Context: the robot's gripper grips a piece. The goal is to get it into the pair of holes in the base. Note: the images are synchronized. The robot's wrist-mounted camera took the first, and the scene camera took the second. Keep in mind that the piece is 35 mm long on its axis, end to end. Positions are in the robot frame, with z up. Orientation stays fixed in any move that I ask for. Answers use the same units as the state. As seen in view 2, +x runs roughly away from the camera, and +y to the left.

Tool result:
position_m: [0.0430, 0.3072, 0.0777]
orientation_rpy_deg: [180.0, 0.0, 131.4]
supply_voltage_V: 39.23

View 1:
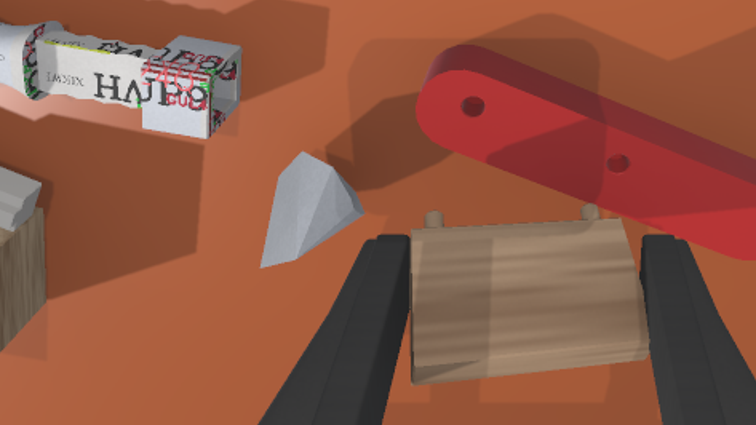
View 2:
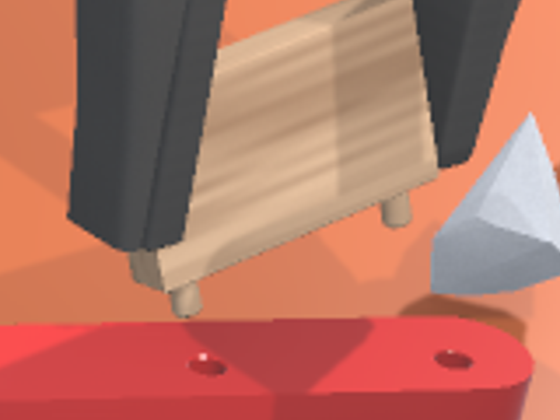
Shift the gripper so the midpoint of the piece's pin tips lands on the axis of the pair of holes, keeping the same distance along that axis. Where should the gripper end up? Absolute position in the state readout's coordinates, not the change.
[0.0246, 0.3018, 0.0777]
